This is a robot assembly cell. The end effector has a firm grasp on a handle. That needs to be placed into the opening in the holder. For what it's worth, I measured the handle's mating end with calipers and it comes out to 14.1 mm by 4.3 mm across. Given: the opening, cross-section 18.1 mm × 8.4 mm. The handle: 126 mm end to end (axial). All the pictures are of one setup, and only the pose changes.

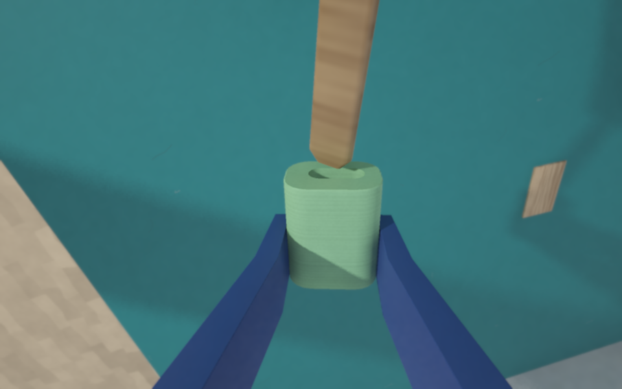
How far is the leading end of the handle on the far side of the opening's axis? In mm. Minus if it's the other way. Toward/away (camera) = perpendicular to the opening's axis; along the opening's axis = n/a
0

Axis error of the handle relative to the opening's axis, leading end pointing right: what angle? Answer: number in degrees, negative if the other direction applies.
-5

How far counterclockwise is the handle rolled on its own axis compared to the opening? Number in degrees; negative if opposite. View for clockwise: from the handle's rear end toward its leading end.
-23

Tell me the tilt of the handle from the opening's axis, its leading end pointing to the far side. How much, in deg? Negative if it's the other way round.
+17

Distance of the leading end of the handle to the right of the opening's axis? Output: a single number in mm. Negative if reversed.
-2
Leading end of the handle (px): (329, 163)
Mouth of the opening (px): (336, 173)
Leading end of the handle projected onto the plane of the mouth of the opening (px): (329, 172)

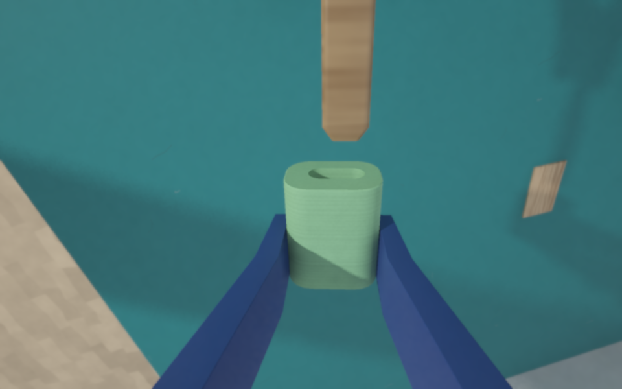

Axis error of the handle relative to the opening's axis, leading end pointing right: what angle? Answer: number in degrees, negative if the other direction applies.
0

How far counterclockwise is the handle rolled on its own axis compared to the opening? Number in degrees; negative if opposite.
+1

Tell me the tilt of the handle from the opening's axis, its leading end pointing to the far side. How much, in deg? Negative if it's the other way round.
0

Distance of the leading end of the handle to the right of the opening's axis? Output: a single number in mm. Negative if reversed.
+3
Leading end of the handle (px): (345, 139)
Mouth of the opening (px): (336, 173)
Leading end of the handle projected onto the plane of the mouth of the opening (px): (344, 173)

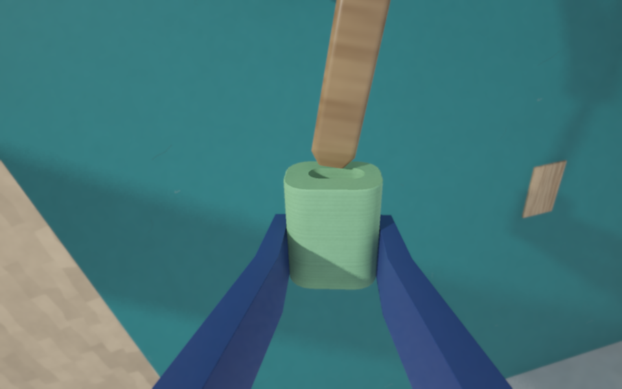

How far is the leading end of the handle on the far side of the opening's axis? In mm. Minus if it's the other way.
+2

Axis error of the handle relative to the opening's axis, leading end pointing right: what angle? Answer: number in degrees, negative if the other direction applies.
-10

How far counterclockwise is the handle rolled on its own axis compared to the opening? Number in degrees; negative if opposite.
+3

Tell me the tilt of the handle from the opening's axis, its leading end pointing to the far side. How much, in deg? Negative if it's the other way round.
-1

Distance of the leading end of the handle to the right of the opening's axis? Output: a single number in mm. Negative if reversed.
-2
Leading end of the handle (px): (331, 165)
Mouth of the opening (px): (336, 173)
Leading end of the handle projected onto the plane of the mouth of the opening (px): (331, 171)

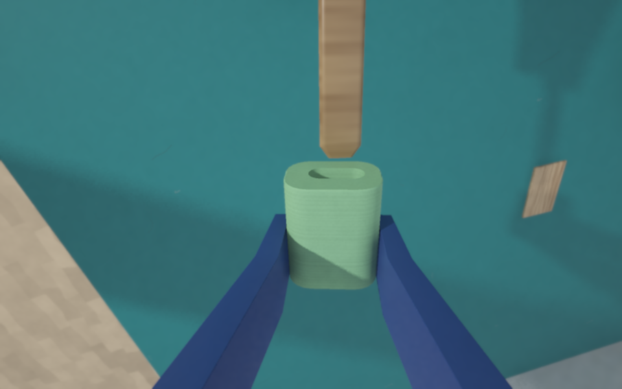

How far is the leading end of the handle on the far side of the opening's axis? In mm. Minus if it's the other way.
+10

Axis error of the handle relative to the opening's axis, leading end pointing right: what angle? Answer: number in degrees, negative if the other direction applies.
0

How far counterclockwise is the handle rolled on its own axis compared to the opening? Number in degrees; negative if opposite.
+9

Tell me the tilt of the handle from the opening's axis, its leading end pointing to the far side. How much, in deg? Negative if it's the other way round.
-5

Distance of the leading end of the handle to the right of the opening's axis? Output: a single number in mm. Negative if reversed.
+1
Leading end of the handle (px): (340, 156)
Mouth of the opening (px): (336, 173)
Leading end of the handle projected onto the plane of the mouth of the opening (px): (340, 161)

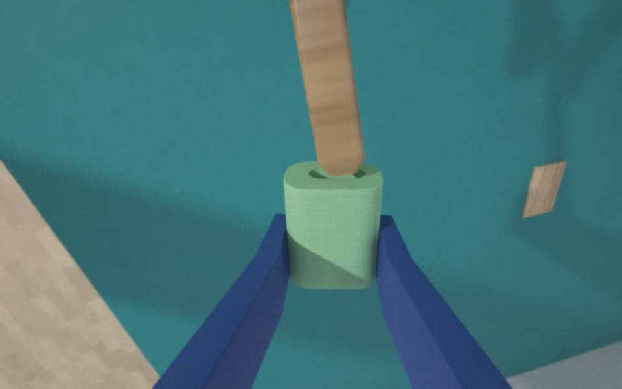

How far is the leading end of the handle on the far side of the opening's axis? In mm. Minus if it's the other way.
-6

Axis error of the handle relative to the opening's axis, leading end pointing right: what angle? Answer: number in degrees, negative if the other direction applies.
+9

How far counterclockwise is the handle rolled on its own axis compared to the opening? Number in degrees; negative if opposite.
-3

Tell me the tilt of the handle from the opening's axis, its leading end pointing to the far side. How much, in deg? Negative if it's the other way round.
-6

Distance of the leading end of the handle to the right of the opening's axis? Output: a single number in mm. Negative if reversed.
+2
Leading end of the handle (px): (343, 173)
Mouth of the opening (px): (336, 173)
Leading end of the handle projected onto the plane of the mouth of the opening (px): (343, 180)

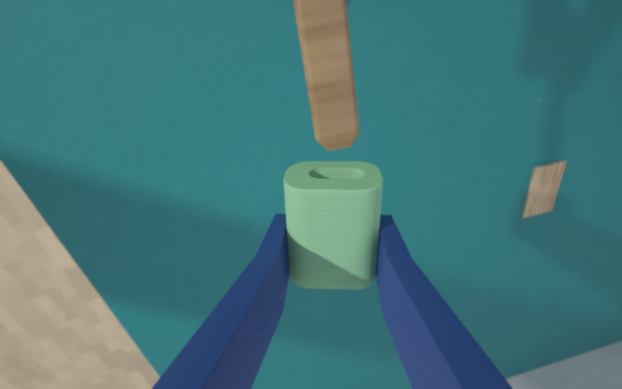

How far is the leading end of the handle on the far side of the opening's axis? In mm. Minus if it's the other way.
+4

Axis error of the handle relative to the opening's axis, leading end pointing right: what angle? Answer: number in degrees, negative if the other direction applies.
+8

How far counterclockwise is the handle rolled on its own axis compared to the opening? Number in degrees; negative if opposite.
+10

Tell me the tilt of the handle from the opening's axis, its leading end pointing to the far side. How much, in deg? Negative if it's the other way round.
+1

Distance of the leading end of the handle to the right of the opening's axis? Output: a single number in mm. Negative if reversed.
+1
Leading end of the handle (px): (339, 147)
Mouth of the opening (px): (336, 173)
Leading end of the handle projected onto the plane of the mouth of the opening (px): (338, 168)

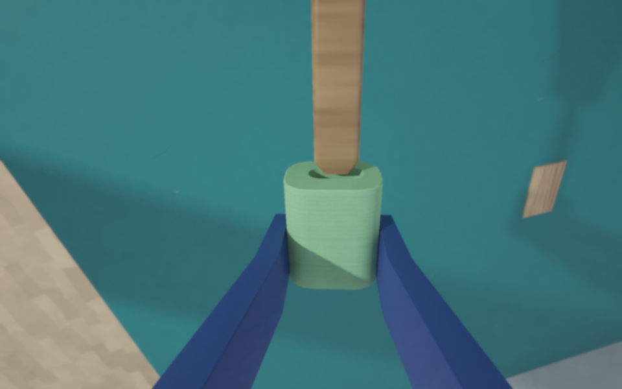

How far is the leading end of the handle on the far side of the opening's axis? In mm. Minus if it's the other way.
0

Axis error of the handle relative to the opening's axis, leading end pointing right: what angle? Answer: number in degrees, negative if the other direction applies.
0

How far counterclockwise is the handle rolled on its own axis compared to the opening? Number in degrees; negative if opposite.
0

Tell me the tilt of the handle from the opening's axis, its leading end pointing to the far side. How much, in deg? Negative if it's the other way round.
0

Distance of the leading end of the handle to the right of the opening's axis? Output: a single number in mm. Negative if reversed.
0
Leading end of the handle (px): (336, 172)
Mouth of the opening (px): (336, 173)
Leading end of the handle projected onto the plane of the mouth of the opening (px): (336, 173)

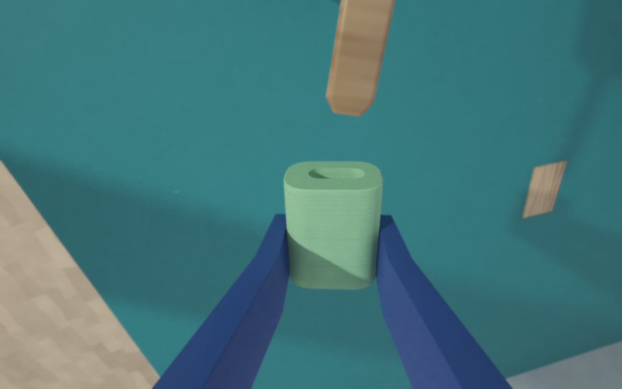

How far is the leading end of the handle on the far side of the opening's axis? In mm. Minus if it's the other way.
-1

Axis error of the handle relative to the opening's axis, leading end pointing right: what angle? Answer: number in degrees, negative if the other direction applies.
-9

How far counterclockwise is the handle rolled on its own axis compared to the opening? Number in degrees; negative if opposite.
+8

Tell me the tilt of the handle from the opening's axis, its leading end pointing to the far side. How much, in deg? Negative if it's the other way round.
-4

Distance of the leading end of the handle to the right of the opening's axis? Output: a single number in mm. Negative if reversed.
+3
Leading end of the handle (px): (347, 113)
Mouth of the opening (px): (336, 173)
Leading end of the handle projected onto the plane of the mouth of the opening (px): (345, 174)
